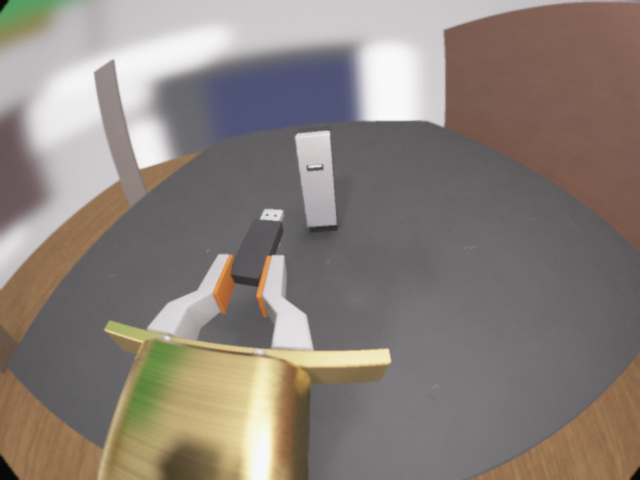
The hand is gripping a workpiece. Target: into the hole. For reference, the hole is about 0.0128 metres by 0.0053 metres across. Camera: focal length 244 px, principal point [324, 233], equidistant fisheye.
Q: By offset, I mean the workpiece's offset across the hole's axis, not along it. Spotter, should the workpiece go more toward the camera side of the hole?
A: Yes
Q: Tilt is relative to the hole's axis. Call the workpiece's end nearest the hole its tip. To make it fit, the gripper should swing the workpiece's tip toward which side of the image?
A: Left
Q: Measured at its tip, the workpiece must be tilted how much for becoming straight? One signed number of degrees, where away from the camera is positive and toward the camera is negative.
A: +12°
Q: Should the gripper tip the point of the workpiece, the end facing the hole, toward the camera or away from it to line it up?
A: Away from it
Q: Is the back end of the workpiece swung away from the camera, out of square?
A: Yes
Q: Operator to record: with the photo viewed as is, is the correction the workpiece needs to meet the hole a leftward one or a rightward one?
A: Rightward
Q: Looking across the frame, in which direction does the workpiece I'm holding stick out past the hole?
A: To the left.
